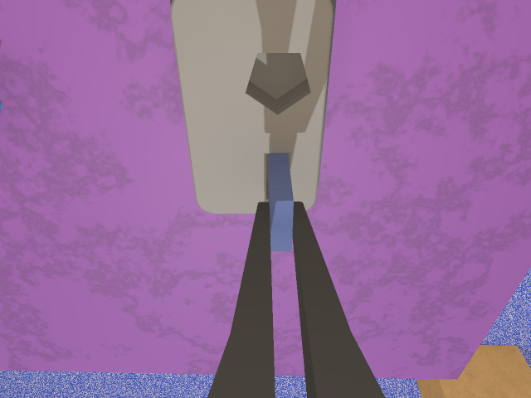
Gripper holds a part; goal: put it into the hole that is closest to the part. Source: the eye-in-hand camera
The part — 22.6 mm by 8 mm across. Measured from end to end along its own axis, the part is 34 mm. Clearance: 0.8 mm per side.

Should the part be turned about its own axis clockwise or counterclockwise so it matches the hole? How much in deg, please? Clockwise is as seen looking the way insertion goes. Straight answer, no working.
0°
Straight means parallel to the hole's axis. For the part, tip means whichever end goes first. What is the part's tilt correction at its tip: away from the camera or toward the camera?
The tip needs 2° toward the camera.
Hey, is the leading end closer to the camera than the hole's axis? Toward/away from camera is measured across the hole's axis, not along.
Yes
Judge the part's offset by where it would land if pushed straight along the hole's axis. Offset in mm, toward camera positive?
4.4 mm
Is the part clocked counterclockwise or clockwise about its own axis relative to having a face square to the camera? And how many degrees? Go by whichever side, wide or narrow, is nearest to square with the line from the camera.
Clockwise, 4°
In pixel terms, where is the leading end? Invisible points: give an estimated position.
(277, 177)
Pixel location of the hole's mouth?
(276, 178)
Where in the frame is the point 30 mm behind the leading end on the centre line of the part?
(280, 220)
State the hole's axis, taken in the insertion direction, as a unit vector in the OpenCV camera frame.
[-0.01, -0.59, 0.81]
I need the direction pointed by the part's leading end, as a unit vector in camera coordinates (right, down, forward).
[-0.01, -0.56, 0.83]
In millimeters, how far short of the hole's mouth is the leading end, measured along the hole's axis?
5.9 mm
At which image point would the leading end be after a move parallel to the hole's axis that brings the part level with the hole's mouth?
(277, 169)
